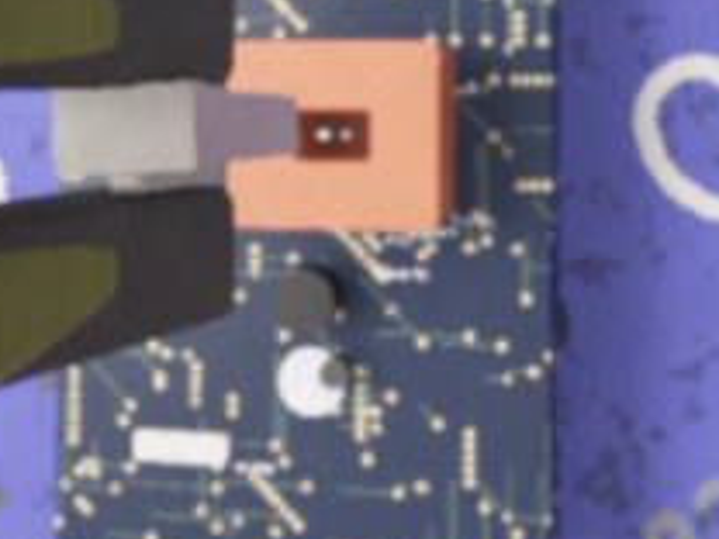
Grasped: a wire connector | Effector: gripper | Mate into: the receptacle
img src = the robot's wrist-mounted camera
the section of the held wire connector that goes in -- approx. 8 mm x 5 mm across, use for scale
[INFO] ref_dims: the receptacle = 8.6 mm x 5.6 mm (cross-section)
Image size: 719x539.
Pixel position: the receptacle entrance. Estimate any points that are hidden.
(331, 135)

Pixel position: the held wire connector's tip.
(252, 127)

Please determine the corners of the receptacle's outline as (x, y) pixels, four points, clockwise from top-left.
(291, 108), (371, 108), (371, 162), (291, 161)

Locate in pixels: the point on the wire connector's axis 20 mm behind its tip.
(148, 128)

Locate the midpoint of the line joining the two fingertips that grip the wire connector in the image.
(185, 133)

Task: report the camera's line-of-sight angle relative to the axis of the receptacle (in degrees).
15 deg

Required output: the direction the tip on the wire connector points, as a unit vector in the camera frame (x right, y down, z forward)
[0.21, 0.05, 0.98]

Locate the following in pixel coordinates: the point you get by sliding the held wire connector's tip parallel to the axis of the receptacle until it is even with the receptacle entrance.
(331, 118)

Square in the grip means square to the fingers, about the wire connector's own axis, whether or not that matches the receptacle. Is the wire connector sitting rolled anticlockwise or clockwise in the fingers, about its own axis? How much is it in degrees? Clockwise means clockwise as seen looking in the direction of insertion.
Anticlockwise, 4 deg

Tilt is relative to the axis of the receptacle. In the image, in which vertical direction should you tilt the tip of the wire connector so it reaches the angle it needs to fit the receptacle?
Up

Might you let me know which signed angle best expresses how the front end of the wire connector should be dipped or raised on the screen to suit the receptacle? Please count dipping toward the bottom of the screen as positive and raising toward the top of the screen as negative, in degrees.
-2°

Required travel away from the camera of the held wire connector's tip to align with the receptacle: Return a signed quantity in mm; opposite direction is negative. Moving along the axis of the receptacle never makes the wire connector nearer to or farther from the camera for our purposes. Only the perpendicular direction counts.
0.3

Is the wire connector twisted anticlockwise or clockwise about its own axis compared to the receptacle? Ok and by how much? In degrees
Anticlockwise, 4 deg

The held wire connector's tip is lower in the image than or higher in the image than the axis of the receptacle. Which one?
Higher

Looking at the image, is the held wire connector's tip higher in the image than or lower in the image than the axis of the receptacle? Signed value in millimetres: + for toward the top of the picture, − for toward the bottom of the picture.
1.7
